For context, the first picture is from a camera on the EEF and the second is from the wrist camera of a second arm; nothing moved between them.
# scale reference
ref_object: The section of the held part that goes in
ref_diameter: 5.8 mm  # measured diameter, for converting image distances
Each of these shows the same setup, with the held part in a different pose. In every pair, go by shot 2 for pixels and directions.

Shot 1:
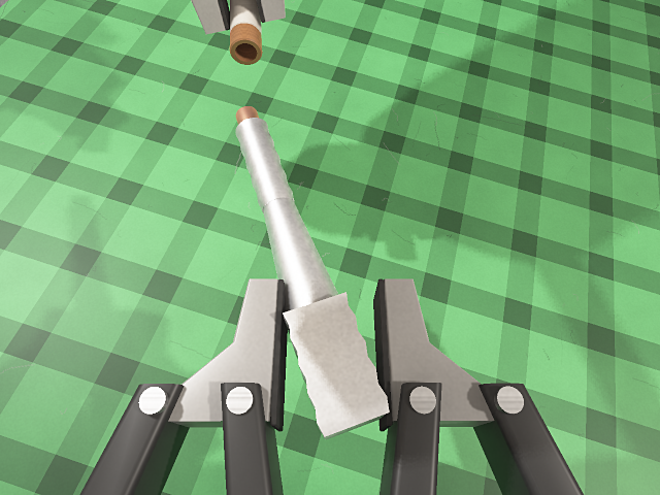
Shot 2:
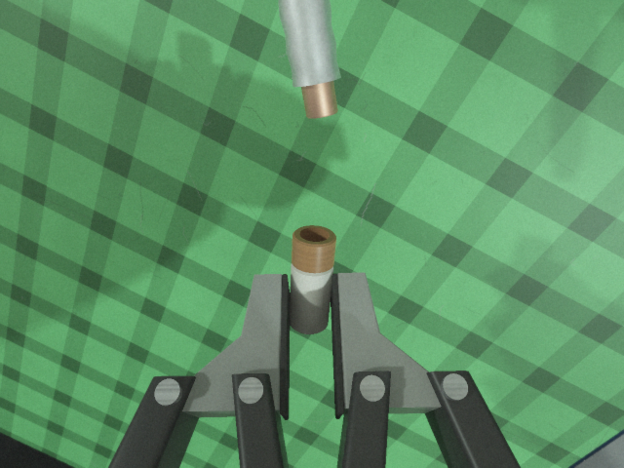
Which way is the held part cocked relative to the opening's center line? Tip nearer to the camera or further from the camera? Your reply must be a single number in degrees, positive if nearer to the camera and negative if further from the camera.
2

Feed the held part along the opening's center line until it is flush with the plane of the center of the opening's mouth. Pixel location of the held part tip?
[313, 237]

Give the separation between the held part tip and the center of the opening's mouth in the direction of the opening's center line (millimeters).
25.1

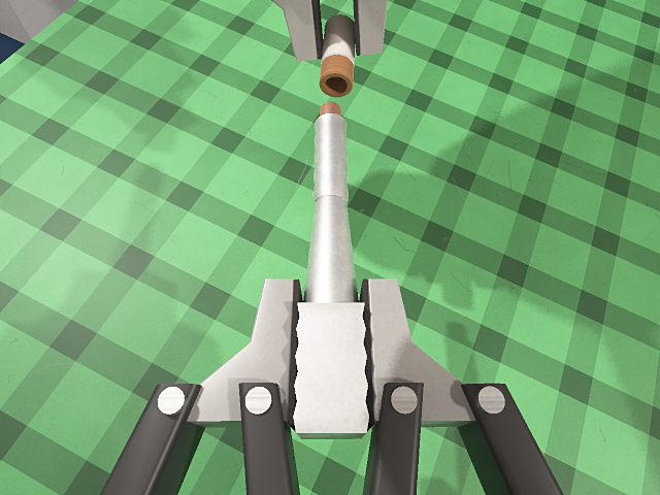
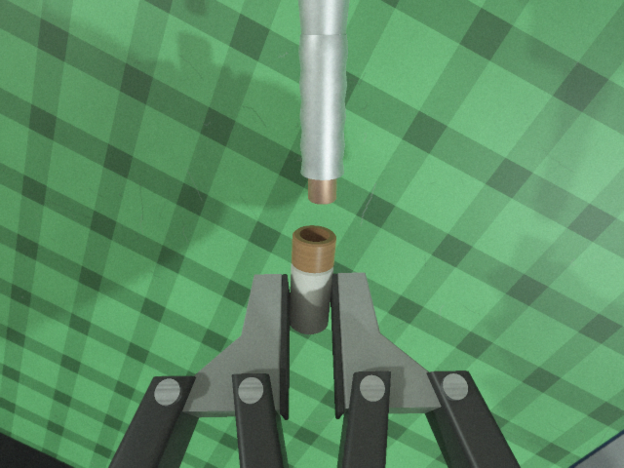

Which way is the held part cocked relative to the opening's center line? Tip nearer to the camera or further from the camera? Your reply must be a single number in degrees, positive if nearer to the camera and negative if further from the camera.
-1

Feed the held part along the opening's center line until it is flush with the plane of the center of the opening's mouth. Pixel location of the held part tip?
[319, 233]

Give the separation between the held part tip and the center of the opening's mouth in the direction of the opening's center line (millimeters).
8.0
